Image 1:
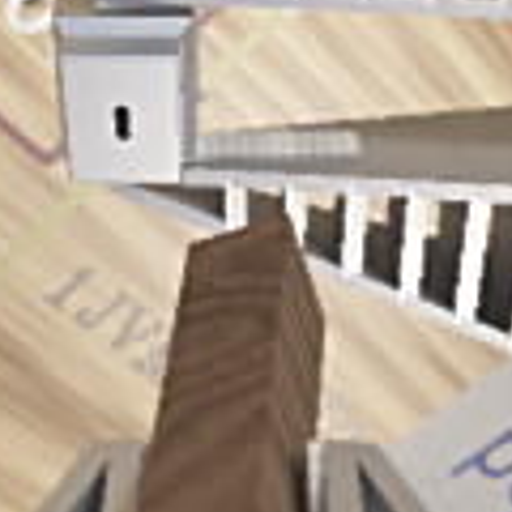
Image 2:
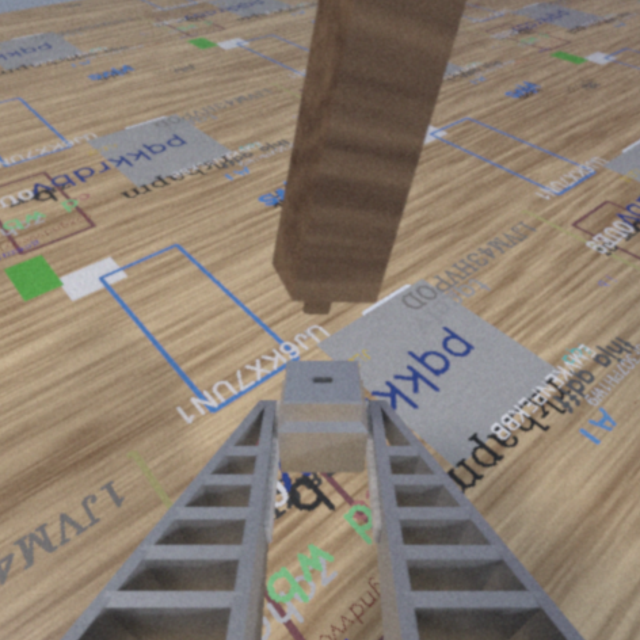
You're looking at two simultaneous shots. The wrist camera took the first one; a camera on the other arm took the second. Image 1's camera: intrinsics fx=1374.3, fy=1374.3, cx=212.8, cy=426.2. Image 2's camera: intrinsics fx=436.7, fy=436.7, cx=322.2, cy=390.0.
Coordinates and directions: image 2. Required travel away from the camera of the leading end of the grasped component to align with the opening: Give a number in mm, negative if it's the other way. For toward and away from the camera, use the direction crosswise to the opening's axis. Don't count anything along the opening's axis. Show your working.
Image 2: tip at [316, 312], opening at [322, 380]
Image 1: tip at [260, 264], opening at [122, 123]
Let g be the gap along the axis, d the offset away from image 2's camera, and s the offset to the right in image 2
s ≈ -1.1 mm
In image 2 it looks 10.0 mm out along the axis: 0.74 g + 0.67 d + 0.01 s = 10.0
In image 1 it looks 16.0 mm across the axis (right is positive): -0.99 d - 0.17 s = 16.0
Solving: g = 28.0 mm, d = -16.0 mm
Answer: +16.0

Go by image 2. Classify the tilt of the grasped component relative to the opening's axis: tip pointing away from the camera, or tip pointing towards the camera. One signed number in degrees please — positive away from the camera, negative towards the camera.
-4

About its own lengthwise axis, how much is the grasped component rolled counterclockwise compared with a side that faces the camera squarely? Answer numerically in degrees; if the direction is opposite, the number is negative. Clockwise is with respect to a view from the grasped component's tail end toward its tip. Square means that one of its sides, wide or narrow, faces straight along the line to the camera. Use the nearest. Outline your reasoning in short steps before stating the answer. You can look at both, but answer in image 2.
Across its tip, its midline runs from [302, 312] to [329, 312]
Square to the camera, that would run from [302, 308] to [329, 315]
So it's rolled about 25° counterclockwise
Answer: +25

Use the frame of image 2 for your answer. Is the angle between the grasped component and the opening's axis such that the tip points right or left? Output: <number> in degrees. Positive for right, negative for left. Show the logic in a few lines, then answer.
Tip at [316, 312]
30 mm back along its center line: [374, 66]
If it were straight, that would be at [312, 59]
The difference has a component of 62.1 px right
At about 9.68 px/mm, that's 62.1 / 9.68 = 6.4 mm
Its tail end leans asin(6.4 / 30) = 12° that way, so its tip points left
Answer: -12

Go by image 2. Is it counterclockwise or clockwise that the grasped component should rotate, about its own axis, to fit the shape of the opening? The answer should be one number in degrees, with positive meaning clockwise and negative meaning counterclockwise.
+19

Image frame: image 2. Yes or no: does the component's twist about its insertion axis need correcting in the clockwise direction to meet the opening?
Yes

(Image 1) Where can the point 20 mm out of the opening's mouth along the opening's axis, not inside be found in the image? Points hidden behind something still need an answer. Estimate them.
[111, 215]

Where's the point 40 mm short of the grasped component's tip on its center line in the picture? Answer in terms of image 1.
[235, 458]

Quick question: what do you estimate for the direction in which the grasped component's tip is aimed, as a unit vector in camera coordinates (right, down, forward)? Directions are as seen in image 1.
[0.08, -0.49, 0.87]

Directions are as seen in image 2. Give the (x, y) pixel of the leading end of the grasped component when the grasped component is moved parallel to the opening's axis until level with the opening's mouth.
[317, 435]

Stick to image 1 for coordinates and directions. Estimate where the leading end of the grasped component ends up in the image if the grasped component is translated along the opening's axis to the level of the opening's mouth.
[257, 130]
